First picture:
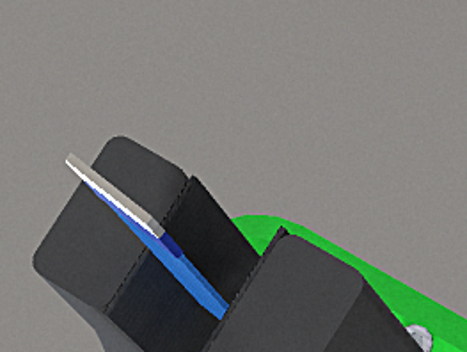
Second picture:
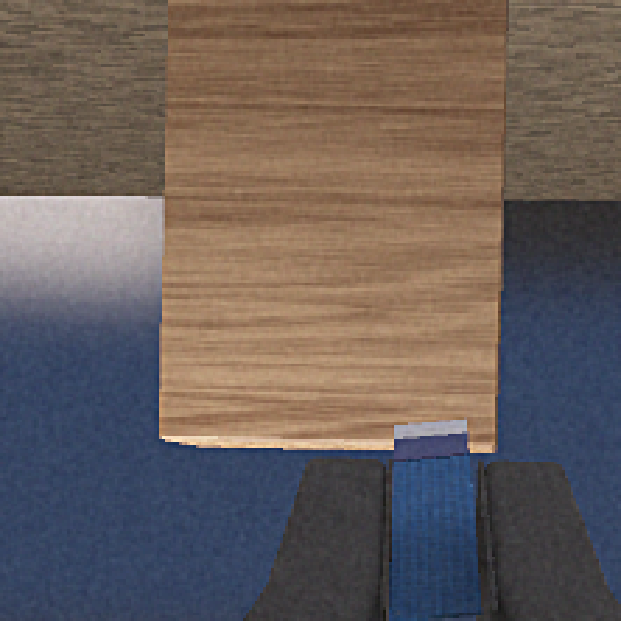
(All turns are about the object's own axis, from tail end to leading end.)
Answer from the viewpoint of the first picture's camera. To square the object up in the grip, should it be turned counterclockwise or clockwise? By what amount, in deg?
7° counterclockwise
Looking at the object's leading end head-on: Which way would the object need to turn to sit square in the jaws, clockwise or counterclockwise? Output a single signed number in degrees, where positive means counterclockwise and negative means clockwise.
7
